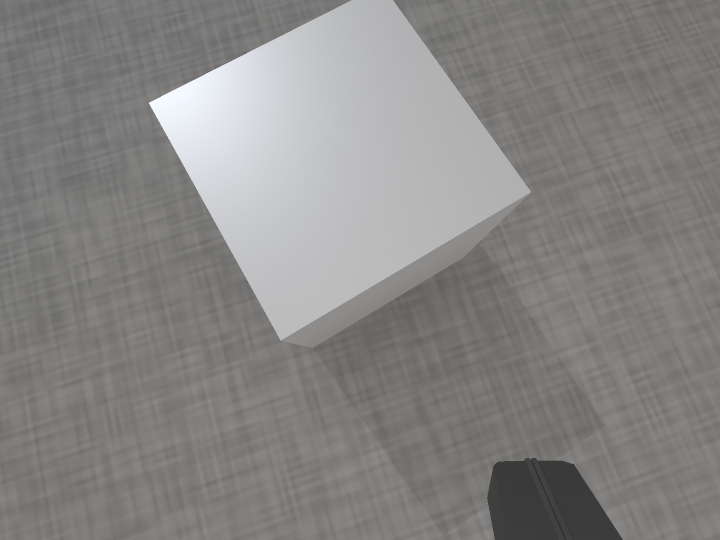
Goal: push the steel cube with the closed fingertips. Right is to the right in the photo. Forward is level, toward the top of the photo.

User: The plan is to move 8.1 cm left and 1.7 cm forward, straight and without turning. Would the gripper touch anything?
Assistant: No

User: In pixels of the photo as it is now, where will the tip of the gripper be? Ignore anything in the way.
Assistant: [163, 395]

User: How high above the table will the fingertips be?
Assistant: 4.7 cm

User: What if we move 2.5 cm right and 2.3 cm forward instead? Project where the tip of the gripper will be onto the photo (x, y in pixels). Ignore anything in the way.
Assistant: [627, 365]

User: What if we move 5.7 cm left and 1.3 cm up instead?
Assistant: [251, 491]

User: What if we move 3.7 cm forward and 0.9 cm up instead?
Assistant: [528, 303]

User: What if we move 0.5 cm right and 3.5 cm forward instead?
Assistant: [534, 316]
